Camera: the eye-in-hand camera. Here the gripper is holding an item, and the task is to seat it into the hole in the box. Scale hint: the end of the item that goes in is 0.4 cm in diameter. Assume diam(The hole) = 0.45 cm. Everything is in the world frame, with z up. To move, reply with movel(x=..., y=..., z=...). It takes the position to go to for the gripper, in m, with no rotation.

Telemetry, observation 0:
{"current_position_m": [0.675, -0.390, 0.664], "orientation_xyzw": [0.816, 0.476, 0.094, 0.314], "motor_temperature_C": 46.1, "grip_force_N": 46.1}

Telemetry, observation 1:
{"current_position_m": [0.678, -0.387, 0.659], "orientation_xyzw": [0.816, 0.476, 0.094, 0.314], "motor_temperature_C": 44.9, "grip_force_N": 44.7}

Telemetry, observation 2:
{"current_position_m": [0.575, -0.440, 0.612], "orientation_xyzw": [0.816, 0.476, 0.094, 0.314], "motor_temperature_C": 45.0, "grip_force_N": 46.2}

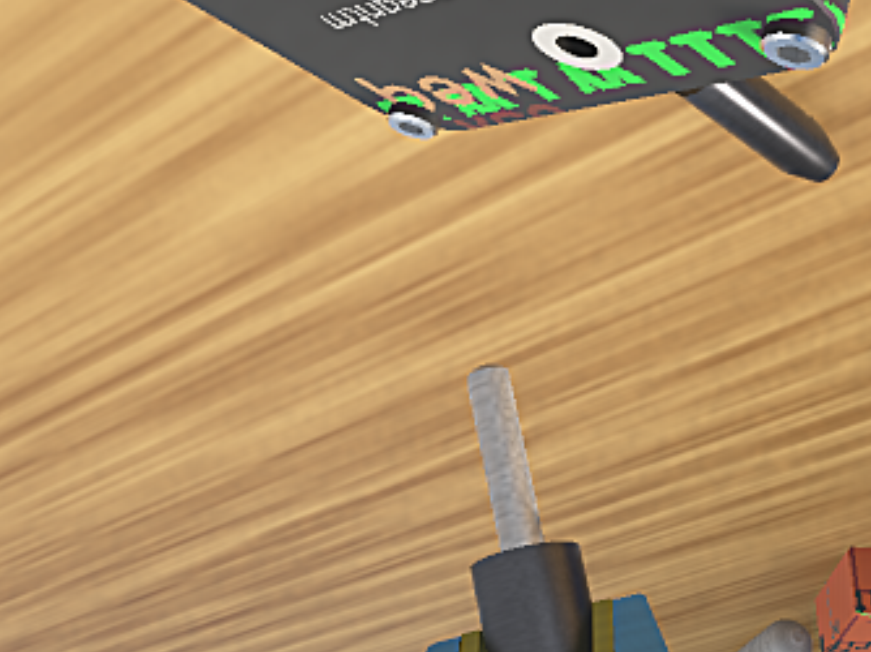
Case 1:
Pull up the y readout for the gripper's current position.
-0.440
